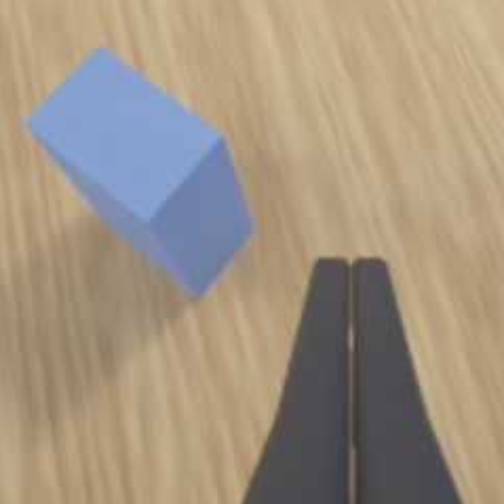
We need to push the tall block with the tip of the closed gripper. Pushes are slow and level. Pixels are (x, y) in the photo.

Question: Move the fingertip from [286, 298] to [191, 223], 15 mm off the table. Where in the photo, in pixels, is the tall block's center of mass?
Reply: [153, 183]

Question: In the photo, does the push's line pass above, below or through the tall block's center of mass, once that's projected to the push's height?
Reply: Through it

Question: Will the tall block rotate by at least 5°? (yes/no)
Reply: no
